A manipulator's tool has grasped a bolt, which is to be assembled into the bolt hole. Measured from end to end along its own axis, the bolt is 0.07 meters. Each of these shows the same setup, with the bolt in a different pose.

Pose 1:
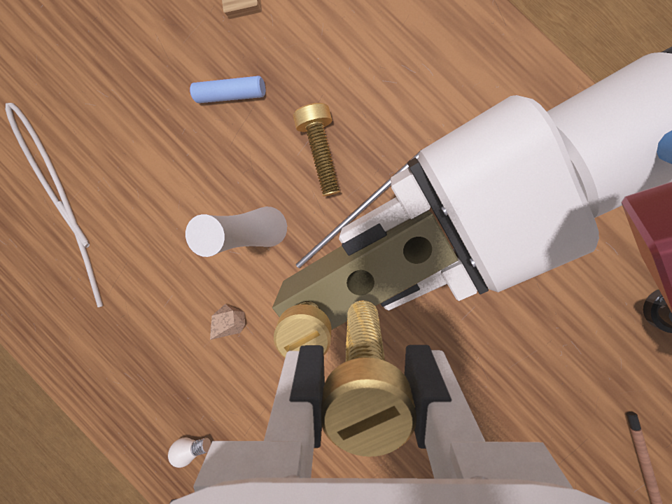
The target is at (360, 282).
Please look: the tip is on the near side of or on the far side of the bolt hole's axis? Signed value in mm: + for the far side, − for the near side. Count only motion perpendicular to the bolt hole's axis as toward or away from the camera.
4.2
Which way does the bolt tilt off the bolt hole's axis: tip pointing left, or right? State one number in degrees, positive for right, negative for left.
2
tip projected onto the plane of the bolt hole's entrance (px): (360, 289)

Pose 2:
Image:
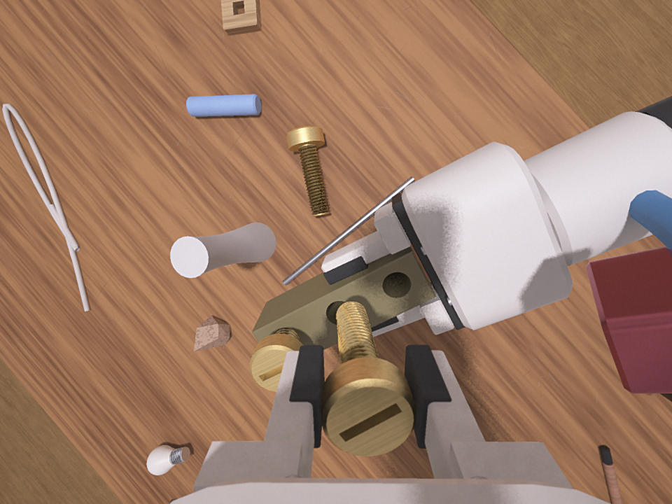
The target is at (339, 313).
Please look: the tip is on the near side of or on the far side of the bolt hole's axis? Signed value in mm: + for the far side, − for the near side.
-13.5
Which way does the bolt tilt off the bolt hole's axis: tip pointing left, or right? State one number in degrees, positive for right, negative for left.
-4
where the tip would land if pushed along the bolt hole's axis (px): (350, 292)

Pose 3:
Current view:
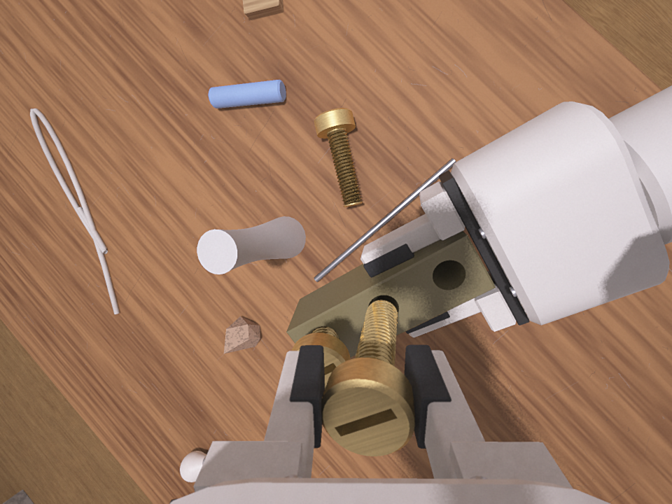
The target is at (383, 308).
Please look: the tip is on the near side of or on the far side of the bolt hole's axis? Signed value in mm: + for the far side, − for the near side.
-1.8
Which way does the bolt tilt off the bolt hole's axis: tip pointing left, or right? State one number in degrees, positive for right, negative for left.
7
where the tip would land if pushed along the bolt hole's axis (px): (381, 305)

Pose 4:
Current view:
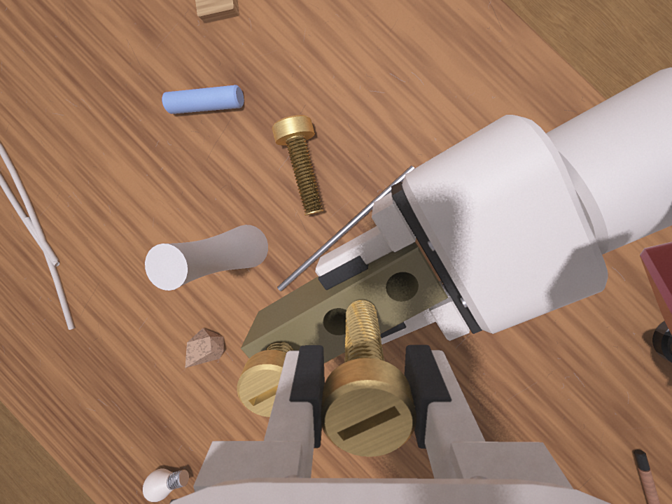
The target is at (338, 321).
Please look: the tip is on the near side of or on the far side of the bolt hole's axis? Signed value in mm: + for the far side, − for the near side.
-6.0
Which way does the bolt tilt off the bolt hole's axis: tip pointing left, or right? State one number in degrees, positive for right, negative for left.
1
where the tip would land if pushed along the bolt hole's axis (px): (361, 311)

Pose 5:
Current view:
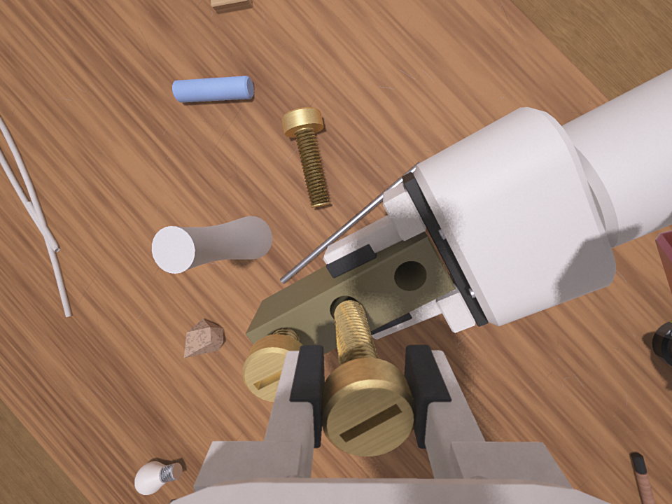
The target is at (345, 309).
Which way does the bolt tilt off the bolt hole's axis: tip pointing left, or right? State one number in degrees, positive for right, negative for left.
-4
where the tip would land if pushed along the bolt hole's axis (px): (349, 309)

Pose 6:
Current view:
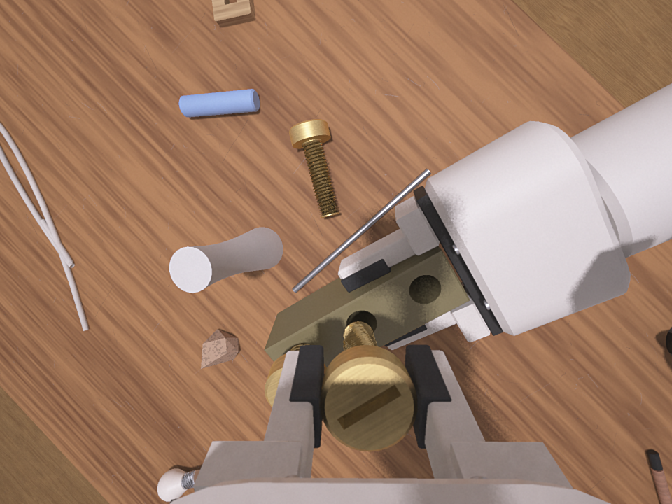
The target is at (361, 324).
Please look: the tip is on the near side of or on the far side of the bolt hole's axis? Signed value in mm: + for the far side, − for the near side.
2.8
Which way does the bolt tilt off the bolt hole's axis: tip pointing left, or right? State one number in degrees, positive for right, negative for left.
-1
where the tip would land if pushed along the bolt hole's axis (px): (358, 328)

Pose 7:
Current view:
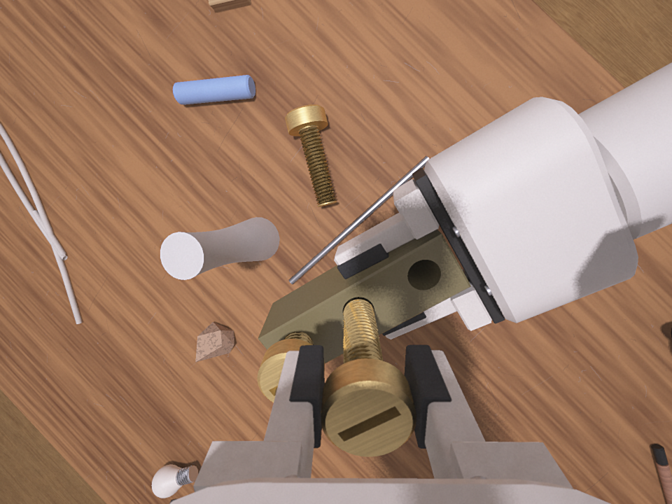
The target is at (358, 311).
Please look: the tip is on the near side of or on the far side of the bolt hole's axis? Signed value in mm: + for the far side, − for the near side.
0.0
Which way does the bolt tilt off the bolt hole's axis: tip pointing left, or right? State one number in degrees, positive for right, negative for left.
0
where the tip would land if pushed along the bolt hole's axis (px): (358, 311)

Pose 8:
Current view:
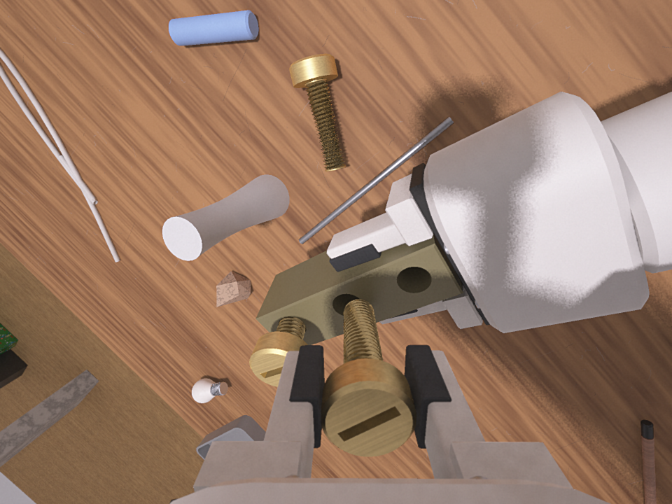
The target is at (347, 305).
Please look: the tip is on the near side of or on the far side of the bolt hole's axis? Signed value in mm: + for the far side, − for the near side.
-1.1
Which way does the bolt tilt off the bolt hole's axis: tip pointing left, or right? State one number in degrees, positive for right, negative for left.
-6
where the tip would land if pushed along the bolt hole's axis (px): (359, 305)
